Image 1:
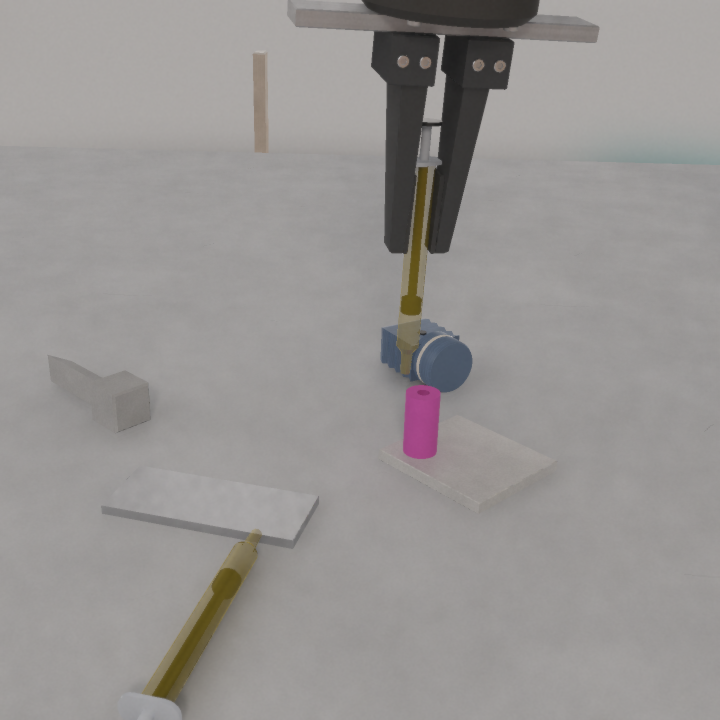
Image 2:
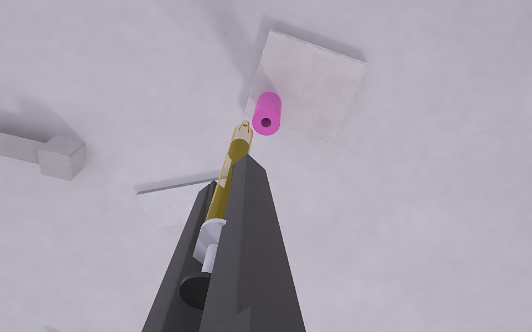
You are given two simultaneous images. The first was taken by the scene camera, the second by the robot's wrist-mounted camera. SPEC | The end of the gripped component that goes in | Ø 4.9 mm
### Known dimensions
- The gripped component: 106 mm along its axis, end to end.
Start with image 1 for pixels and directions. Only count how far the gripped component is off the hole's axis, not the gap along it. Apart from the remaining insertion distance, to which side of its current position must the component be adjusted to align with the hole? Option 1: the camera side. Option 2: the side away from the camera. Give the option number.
1
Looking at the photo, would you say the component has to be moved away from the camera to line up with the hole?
No
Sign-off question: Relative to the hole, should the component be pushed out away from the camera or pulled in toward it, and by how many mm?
In toward the camera, 6 mm
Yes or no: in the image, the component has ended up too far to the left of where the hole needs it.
Yes
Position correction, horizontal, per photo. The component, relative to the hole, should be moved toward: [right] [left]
Right
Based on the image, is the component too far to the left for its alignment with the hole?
Yes
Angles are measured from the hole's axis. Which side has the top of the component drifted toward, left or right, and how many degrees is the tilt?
Right, 2°
